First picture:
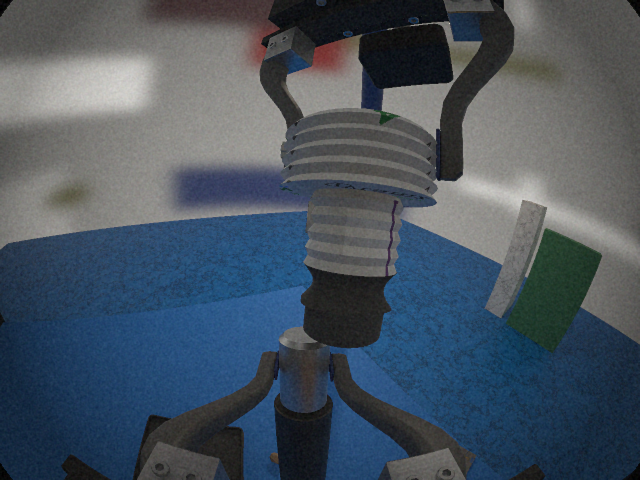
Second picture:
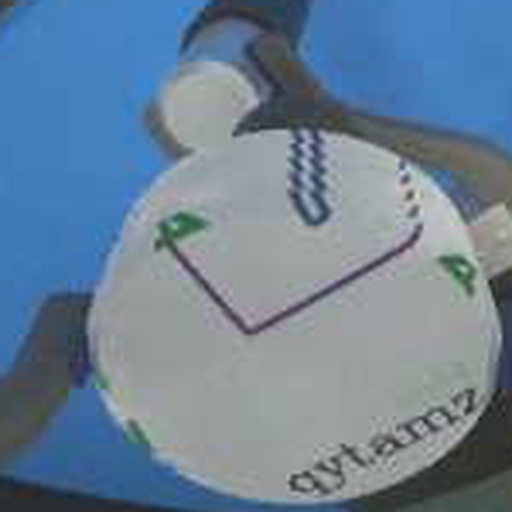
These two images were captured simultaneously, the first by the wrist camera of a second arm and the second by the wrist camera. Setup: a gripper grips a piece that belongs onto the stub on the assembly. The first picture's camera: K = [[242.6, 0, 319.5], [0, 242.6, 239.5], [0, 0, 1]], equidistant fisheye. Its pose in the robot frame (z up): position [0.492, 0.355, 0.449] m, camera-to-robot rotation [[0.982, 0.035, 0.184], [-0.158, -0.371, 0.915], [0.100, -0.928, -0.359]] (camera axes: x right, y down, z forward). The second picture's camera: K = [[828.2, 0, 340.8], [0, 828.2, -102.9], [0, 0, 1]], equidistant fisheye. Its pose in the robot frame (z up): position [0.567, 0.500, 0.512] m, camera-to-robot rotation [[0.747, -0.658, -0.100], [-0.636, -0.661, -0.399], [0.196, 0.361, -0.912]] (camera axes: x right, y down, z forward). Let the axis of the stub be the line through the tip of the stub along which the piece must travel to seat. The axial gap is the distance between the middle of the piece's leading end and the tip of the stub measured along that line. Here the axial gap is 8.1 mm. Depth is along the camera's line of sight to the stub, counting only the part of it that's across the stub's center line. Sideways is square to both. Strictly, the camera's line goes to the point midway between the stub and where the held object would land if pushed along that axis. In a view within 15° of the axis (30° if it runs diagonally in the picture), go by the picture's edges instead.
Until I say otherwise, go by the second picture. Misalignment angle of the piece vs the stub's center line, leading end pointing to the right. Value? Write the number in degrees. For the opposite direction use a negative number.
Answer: -4

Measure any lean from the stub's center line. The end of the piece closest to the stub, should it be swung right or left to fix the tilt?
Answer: It should be swung right.
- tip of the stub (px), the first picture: (304, 334)
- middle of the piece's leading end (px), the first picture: (341, 330)
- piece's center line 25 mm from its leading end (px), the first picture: (351, 258)
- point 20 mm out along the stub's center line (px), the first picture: (306, 286)
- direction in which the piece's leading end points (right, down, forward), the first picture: [-0.10, 0.99, 0.06]
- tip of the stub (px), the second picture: (205, 114)
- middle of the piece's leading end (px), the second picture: (297, 160)
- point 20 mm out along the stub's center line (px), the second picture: (183, 155)
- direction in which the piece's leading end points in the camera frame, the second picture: [-0.04, -0.11, 0.99]
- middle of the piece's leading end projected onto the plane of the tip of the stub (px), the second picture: (300, 142)
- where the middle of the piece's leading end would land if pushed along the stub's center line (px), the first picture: (340, 351)
